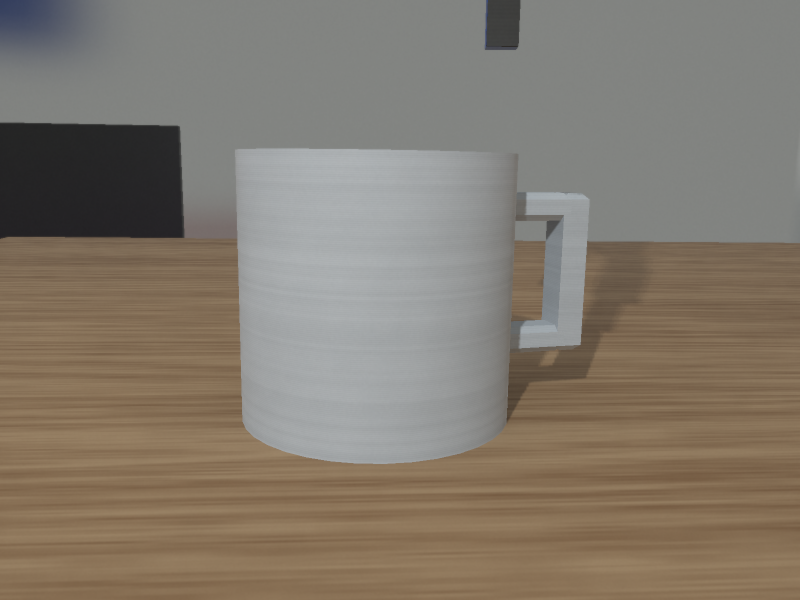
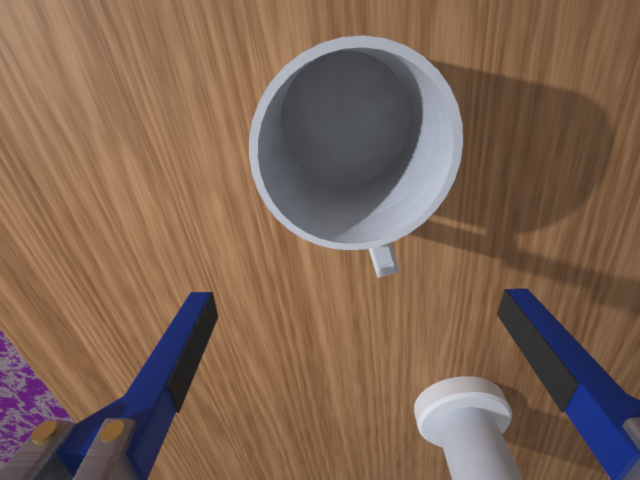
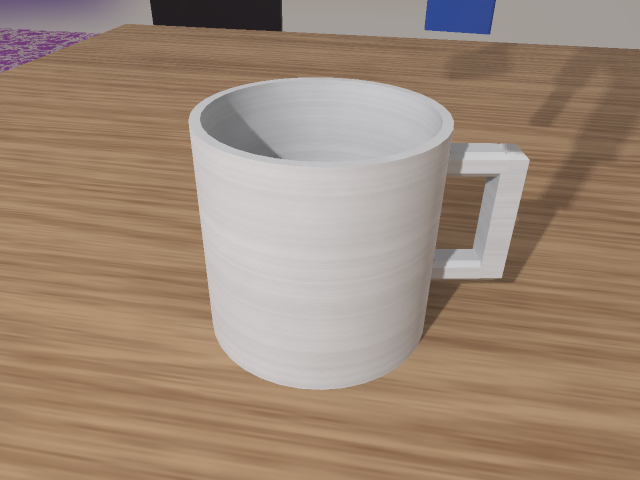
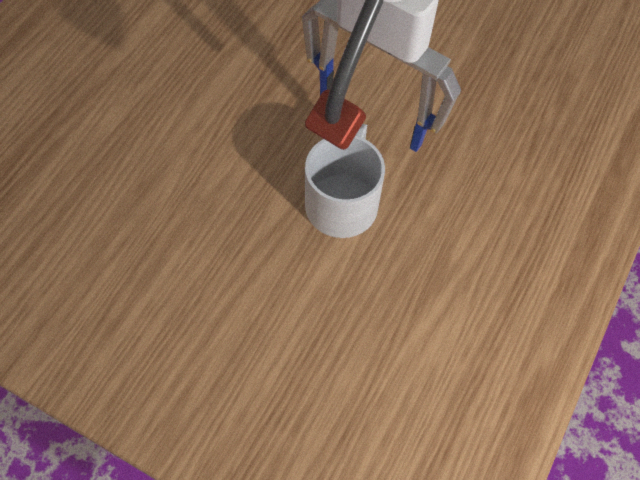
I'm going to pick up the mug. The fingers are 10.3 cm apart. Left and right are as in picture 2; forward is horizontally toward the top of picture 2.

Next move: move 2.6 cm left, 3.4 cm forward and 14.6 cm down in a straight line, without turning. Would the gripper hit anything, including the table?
Yes.
